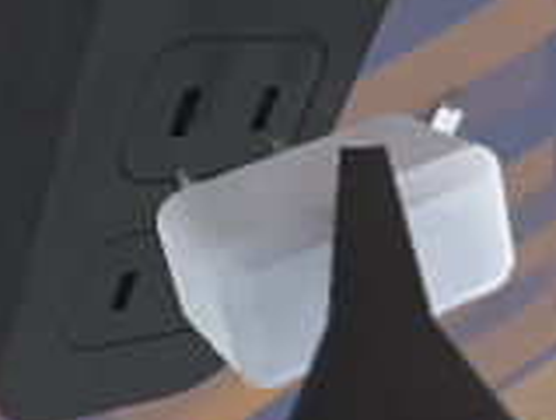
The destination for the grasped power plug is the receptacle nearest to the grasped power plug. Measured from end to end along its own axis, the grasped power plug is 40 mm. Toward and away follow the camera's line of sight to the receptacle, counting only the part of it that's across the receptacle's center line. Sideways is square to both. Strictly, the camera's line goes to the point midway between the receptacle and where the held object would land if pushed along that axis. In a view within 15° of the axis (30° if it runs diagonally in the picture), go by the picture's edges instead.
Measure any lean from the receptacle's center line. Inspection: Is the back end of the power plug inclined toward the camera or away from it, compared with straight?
The back end is inclined 28° toward the camera.

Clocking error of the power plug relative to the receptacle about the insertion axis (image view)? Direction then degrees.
CCW 22 deg

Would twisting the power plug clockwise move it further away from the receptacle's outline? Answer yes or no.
No

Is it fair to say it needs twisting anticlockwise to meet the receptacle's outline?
No

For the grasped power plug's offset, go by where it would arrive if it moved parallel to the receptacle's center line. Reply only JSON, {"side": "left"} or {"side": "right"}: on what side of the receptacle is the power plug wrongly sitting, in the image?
{"side": "left"}

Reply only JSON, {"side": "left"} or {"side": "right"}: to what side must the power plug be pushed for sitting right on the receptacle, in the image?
{"side": "right"}

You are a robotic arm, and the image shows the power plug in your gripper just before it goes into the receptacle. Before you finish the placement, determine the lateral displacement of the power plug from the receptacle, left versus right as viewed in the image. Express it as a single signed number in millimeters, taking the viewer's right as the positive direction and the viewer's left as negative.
-4 mm
